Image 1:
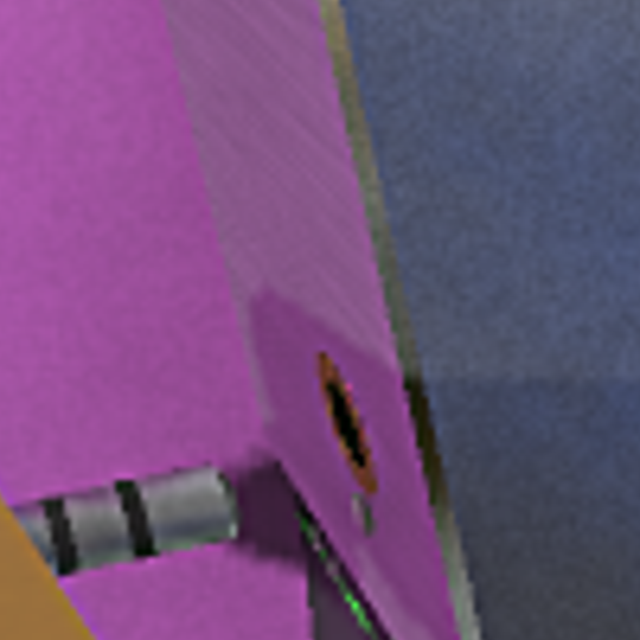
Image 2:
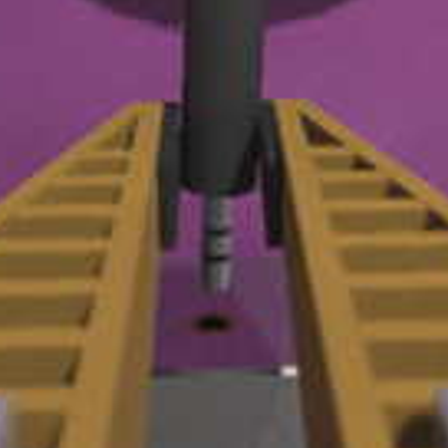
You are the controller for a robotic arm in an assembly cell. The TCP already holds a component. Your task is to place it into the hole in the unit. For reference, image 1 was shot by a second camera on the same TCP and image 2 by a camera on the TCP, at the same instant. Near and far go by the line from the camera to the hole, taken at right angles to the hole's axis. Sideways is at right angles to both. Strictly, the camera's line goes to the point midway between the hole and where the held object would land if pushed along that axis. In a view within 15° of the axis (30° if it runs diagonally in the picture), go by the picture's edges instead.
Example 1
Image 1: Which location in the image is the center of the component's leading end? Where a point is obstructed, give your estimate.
(231, 498)
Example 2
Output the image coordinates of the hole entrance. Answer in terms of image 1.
(346, 423)
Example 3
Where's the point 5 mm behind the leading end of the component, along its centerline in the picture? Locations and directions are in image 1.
(125, 521)
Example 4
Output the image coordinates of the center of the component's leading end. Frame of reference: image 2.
(213, 288)
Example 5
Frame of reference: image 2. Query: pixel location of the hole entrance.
(212, 324)
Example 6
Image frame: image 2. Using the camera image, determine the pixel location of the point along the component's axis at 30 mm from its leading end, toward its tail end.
(223, 57)
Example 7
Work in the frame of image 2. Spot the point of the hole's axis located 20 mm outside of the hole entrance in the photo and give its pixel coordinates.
(209, 178)
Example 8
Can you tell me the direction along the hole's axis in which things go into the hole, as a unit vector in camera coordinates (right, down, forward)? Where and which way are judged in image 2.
[0.02, 0.97, 0.23]
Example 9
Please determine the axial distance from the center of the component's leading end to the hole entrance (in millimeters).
6.9 mm
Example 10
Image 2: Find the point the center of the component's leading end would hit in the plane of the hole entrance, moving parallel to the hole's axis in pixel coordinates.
(214, 338)
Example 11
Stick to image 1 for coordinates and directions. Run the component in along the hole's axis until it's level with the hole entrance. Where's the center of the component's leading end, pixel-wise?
(375, 460)
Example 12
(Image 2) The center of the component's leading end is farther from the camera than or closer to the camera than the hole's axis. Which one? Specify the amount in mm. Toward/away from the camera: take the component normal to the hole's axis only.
Closer, 3.9 mm
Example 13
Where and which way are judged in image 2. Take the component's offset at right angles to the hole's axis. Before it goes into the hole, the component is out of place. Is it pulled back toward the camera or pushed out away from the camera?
Pulled back
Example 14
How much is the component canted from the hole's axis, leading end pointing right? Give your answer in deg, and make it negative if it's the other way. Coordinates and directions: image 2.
-3
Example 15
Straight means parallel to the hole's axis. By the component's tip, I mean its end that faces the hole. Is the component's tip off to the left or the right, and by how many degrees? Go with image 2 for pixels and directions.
The left, 3°
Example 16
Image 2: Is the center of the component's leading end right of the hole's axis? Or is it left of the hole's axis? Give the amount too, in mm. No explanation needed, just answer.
Right, 0.2 mm
